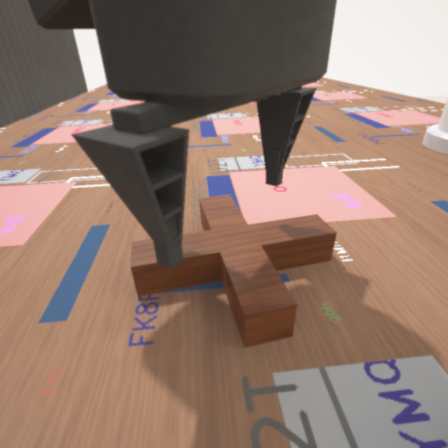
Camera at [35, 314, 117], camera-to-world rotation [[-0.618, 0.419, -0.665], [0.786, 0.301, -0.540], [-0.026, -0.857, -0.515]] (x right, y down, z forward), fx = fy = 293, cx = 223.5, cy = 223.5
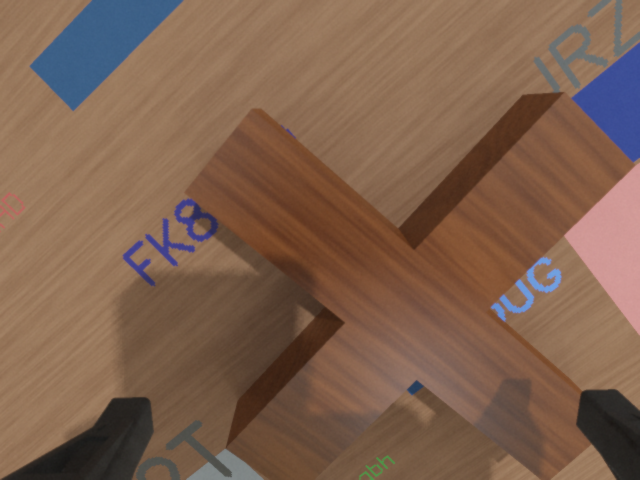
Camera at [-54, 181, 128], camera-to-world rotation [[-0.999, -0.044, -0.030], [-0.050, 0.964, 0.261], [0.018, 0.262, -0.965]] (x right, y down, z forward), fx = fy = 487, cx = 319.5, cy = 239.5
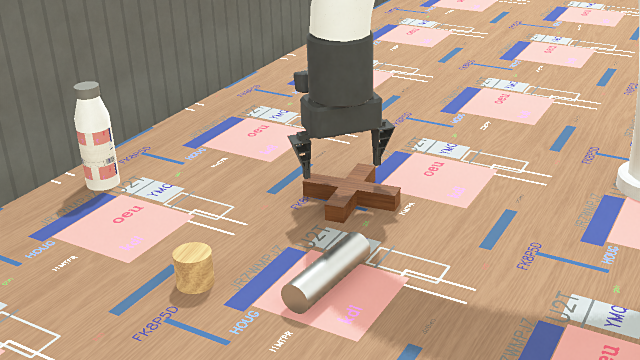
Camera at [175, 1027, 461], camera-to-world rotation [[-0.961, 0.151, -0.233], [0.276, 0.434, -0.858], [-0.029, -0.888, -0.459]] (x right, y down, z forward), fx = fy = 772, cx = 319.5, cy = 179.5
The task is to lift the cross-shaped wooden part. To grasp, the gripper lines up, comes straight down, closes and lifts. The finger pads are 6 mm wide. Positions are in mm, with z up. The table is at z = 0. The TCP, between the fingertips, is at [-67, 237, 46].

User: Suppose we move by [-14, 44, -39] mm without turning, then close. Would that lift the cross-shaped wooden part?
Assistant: No
